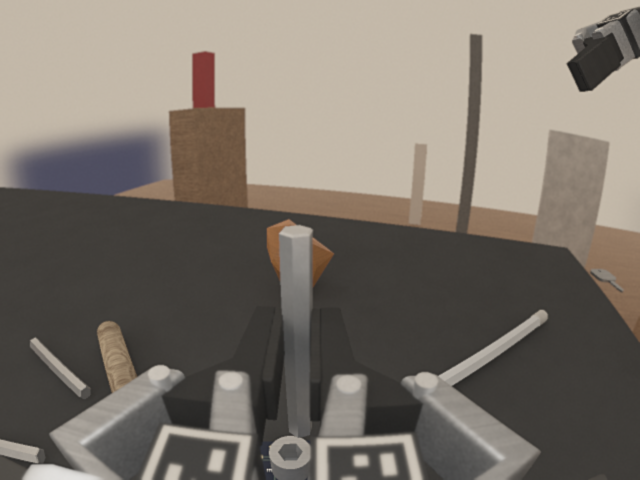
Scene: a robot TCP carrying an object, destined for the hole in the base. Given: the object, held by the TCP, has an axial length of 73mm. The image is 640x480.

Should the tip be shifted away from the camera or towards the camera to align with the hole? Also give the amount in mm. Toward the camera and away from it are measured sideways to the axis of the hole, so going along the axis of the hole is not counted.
Towards, 1.9 mm
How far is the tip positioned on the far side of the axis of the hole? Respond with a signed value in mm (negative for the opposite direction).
1.9
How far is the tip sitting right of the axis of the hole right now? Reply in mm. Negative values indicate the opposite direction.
4.1
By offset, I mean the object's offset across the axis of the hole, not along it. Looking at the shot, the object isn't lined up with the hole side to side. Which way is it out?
Right
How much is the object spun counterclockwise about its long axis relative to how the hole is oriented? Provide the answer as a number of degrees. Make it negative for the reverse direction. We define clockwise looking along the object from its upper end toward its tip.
16
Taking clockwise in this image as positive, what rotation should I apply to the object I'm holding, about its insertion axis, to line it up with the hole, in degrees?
+16°
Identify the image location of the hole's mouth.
(290, 452)
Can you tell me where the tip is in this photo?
(300, 429)
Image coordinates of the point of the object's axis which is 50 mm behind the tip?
(297, 311)
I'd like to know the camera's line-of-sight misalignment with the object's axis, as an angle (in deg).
38°
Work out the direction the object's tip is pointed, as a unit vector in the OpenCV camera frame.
[-0.01, 0.94, 0.35]
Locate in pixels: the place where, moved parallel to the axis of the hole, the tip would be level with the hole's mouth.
(301, 447)
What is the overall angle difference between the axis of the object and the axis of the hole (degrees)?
0°
